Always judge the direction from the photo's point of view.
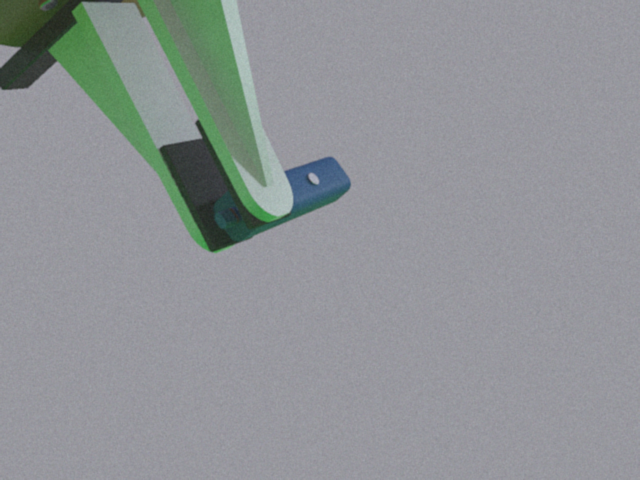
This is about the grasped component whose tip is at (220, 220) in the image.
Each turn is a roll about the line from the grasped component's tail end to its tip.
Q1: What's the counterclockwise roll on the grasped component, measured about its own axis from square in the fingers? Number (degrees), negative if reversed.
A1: +9
